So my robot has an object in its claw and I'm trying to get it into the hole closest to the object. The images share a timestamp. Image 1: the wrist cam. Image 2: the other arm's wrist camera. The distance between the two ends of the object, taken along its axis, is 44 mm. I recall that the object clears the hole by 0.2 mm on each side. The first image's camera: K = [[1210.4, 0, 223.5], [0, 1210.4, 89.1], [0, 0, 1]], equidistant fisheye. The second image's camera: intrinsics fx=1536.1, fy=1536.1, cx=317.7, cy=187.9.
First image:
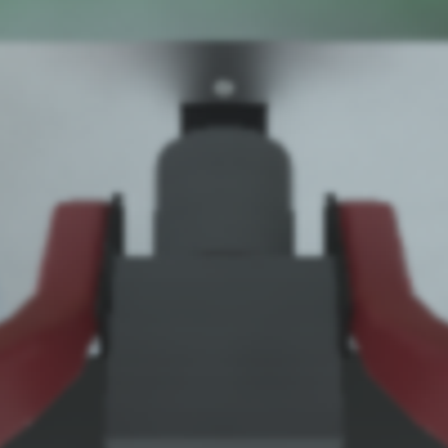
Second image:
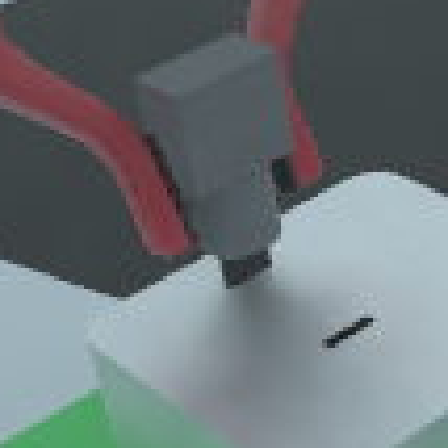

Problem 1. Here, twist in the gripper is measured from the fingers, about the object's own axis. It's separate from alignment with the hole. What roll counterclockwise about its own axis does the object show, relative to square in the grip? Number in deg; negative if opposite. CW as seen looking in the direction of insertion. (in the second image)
0
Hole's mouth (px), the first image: (224,110)
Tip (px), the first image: (224,111)
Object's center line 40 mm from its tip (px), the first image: (224,430)
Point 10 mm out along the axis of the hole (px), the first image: (224,180)
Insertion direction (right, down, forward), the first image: [0.00, -0.77, 0.64]
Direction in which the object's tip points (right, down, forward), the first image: [0.00, -0.77, 0.64]
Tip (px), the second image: (248,273)
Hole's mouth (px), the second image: (248,273)
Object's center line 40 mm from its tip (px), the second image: (209,83)
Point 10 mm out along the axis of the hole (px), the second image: (239,228)
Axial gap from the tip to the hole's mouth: 0.1 mm
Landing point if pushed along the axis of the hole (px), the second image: (248,273)
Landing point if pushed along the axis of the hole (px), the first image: (224,110)
